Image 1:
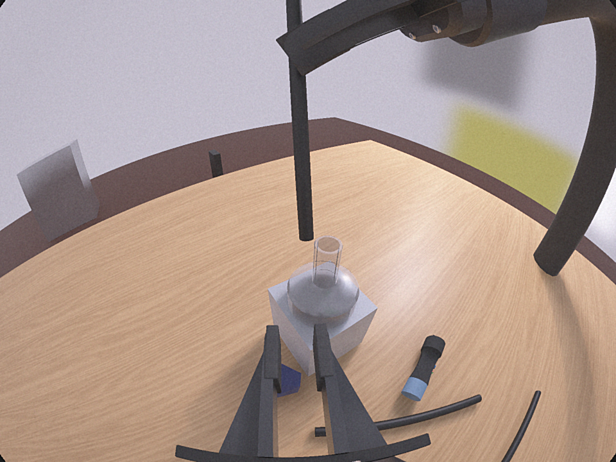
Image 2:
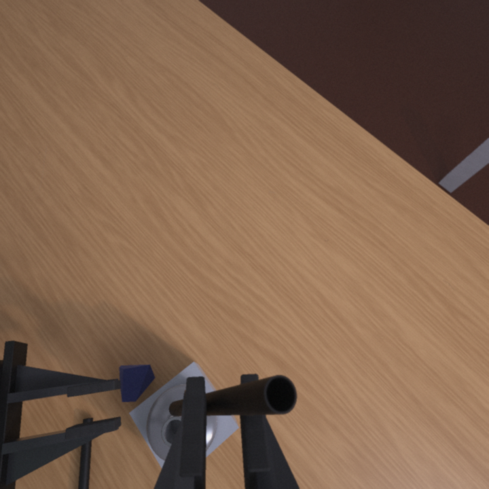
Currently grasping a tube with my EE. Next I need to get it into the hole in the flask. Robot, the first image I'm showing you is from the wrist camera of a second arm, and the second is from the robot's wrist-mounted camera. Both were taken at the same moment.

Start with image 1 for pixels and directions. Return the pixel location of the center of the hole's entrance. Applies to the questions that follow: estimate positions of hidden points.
(328, 244)
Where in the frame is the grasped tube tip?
(306, 238)
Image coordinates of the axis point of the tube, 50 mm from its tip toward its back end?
(301, 150)
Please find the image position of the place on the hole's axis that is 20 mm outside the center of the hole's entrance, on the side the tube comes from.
(331, 216)
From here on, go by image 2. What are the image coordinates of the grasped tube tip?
(175, 408)
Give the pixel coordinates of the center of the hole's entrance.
(175, 431)
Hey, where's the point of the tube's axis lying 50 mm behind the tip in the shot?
(192, 406)
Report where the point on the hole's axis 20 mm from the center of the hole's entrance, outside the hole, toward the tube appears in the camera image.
(170, 437)
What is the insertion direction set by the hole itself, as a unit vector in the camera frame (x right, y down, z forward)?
[-0.05, 0.38, 0.92]
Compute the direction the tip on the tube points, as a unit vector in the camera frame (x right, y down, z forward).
[-0.32, 0.45, 0.83]
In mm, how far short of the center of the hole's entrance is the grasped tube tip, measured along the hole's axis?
3.3 mm
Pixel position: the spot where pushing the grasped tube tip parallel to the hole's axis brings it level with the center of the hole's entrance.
(176, 408)
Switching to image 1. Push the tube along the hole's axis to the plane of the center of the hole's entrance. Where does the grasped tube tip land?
(306, 242)
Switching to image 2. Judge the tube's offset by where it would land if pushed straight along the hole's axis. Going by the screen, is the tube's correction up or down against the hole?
The correction is down on the screen.
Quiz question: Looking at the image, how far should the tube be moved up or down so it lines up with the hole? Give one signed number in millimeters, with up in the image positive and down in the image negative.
-13.0 mm
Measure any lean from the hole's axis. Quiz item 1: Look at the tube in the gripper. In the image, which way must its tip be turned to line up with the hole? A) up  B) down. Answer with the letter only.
A
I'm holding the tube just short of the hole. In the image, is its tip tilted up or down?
Down
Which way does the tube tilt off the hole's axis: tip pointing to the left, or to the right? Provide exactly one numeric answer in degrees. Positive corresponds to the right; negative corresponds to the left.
-16
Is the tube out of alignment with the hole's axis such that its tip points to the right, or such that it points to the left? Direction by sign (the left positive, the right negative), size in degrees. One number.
+16
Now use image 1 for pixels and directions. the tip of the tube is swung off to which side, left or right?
right
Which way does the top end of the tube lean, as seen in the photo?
Left
